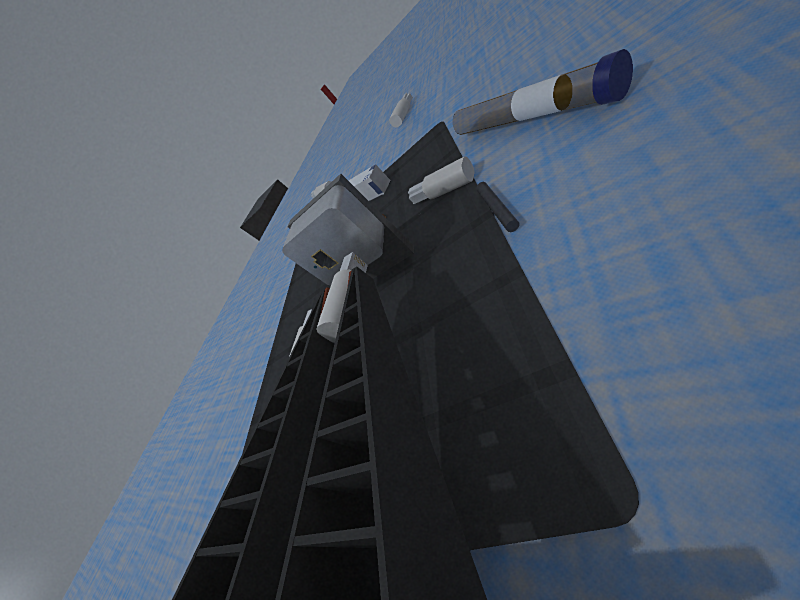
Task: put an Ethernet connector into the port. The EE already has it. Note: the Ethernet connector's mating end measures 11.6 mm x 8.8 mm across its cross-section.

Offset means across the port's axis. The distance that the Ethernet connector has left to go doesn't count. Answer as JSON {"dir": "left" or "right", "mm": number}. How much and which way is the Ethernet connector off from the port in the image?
{"dir": "right", "mm": 17.1}
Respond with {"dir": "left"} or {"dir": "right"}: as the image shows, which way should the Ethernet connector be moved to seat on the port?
{"dir": "left"}
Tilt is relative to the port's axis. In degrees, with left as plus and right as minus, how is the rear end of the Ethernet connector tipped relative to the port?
+5°
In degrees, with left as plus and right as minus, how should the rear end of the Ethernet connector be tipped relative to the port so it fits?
-5°
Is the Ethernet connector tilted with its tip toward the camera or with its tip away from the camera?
It's tilted 2° with its tip toward the camera.
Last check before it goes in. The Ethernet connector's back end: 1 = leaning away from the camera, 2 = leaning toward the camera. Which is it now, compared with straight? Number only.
1
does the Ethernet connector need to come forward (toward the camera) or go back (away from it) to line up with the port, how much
back, 11.9 mm
